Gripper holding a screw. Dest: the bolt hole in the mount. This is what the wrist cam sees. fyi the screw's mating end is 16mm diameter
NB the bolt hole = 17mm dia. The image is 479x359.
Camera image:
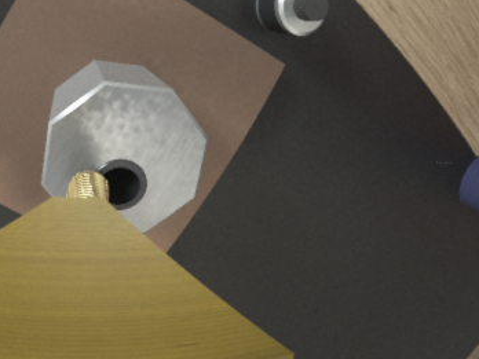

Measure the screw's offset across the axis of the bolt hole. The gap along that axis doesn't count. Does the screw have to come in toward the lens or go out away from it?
out
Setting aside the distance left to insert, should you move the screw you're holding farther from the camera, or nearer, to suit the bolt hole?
Farther
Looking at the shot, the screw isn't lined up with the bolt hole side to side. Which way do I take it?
Right
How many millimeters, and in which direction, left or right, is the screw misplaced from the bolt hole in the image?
12.0 mm, left
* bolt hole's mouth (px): (119, 186)
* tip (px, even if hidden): (88, 188)
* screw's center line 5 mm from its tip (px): (88, 193)
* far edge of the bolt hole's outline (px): (122, 204)
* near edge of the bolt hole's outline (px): (115, 167)
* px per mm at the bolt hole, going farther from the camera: 2.2
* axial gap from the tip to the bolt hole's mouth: 1.8 mm
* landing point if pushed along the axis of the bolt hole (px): (88, 186)
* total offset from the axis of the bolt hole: 12.3 mm
